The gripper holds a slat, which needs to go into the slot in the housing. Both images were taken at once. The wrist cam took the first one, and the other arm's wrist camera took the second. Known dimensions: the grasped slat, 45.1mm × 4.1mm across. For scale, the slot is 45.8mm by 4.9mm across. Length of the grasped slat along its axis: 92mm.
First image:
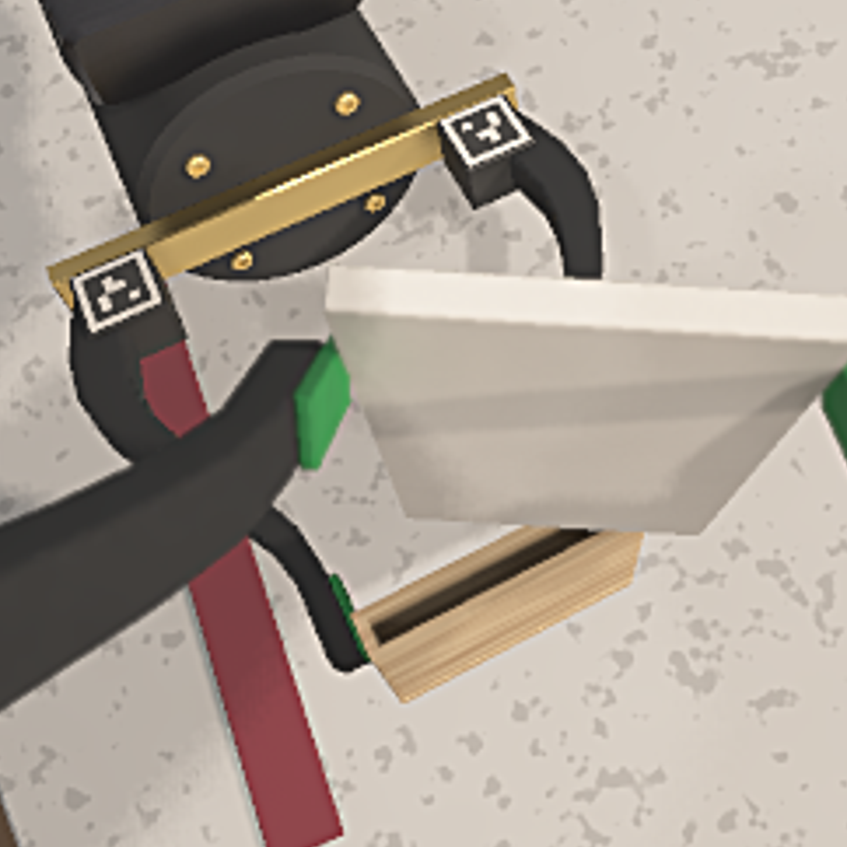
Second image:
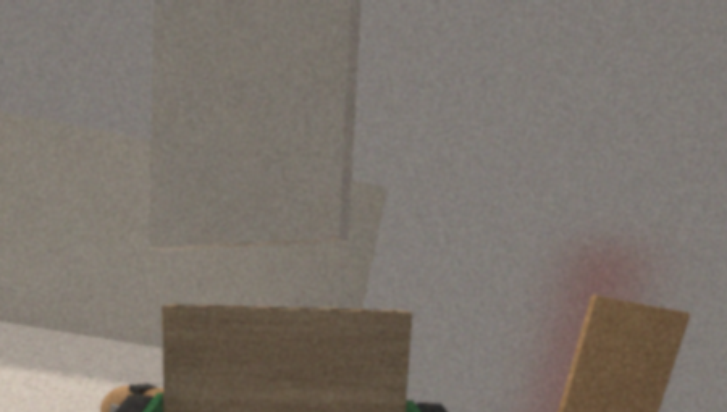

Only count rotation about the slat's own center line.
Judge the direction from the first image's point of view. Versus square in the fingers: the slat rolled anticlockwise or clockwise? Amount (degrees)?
clockwise, 2°
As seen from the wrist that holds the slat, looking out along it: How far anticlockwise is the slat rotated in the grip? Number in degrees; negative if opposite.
-2
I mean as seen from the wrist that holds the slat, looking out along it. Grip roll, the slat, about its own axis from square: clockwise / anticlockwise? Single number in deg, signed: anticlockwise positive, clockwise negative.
-2
